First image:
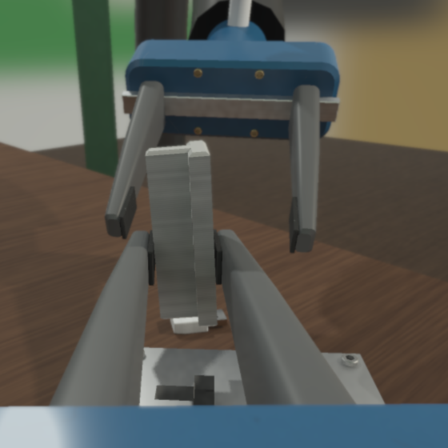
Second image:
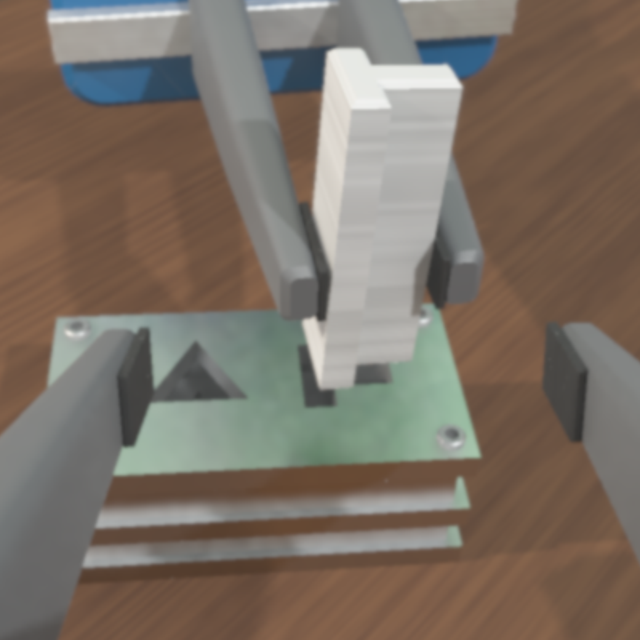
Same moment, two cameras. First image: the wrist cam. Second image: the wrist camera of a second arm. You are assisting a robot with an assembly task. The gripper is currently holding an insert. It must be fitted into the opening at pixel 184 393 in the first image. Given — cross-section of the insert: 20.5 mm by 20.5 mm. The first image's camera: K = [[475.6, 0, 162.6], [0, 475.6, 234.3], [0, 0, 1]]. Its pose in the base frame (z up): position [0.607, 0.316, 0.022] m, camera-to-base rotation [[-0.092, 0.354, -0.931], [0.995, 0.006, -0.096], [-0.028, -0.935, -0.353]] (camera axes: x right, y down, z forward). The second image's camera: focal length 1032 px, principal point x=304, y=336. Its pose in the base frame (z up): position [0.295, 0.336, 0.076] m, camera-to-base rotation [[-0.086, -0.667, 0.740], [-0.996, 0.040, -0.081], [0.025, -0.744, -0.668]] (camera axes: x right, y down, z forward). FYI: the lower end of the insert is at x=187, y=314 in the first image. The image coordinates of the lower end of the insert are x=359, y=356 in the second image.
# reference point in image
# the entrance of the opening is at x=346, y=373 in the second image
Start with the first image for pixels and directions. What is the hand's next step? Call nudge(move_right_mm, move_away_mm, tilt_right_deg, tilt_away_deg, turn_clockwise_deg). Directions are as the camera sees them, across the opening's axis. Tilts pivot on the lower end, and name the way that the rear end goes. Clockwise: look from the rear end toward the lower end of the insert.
nudge(-1.5, -17.9, 3, 1, 5)
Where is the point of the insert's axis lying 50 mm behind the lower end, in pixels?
x=179, y=187
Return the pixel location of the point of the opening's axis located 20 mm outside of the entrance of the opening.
x=184, y=346
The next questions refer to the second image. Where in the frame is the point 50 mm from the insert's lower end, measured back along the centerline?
x=389, y=143
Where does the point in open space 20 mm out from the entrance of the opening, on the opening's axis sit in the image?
x=350, y=308
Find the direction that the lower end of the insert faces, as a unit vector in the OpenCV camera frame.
[-0.07, 0.76, 0.64]
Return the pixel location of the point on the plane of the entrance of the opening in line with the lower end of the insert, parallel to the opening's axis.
x=353, y=429
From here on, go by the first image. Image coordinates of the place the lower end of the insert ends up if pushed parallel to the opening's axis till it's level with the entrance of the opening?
x=188, y=363
